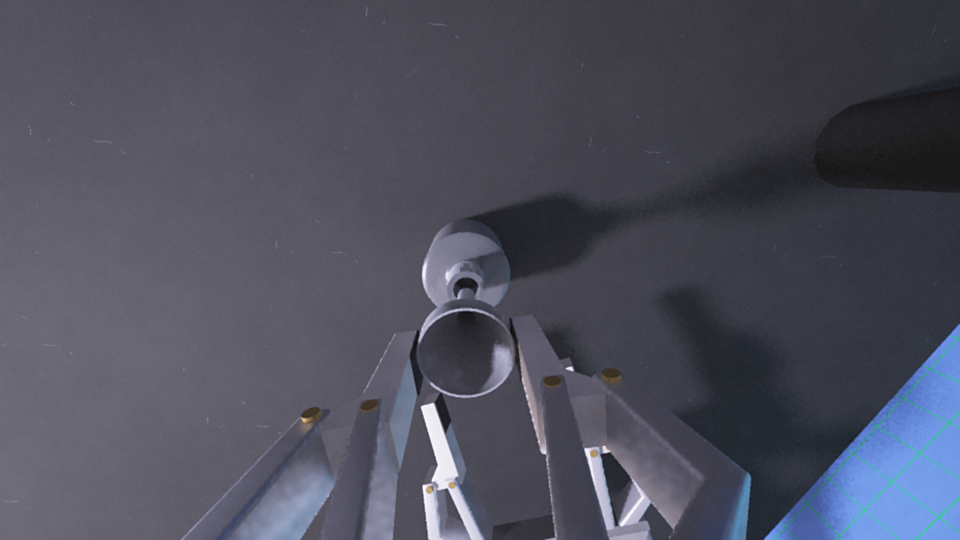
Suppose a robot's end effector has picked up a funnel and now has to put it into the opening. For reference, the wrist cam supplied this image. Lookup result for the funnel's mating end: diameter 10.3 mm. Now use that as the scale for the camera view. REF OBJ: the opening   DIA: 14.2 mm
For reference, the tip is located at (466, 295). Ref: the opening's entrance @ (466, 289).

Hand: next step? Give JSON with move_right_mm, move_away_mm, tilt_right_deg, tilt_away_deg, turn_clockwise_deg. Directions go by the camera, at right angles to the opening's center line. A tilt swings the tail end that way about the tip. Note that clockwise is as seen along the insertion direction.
{"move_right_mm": 0.0, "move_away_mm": 0.0, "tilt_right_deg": 0, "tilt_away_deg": 0, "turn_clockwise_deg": 0}
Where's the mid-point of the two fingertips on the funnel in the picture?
(466, 342)
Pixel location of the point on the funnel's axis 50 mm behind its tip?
(466, 338)
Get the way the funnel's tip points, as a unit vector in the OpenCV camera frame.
[-0.03, -0.27, 0.96]
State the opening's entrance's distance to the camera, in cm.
20.1 cm
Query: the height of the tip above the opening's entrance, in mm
9.4 mm
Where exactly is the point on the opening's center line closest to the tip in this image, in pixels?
(466, 295)
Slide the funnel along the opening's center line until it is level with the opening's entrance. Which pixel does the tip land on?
(466, 289)
